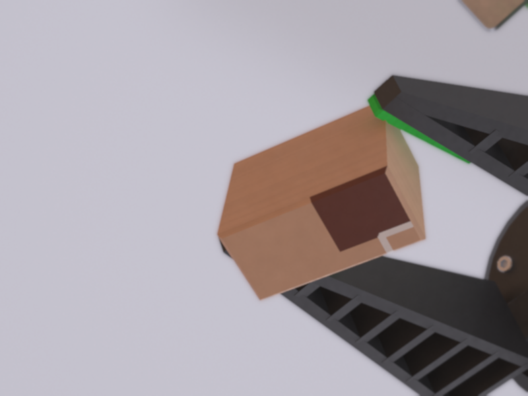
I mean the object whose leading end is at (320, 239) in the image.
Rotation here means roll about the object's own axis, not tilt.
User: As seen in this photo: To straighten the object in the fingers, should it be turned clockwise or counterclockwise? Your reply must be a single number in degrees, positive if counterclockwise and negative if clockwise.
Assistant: 20
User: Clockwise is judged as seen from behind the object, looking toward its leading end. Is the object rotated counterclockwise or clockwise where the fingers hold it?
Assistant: Counterclockwise
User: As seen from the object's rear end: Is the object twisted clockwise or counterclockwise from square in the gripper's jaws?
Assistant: Counterclockwise
